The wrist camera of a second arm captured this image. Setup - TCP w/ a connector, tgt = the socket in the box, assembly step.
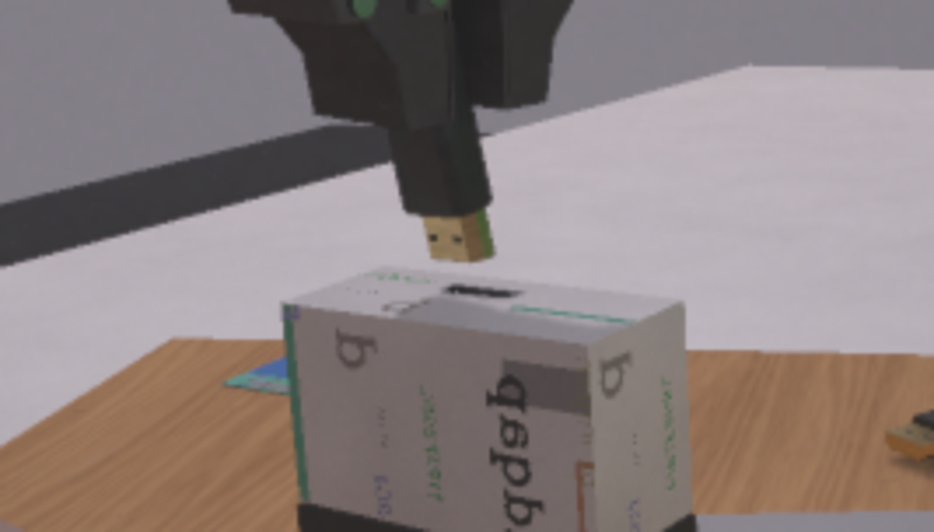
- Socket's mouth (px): (479,292)
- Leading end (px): (459,257)
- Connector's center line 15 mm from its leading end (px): (441,175)
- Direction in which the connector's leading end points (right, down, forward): [0.23, 0.93, 0.29]
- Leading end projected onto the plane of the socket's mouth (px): (462,295)
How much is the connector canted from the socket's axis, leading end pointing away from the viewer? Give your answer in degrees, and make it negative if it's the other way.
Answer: +3
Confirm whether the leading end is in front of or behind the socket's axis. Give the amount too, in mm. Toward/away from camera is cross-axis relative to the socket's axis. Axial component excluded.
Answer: Can't tell exactly from this view: somewhere between 8 mm in front and 3 mm behind. I'd look again from closer, or from another side.
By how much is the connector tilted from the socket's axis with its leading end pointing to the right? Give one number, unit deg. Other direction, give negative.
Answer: +8
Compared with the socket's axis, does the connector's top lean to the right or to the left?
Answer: Left
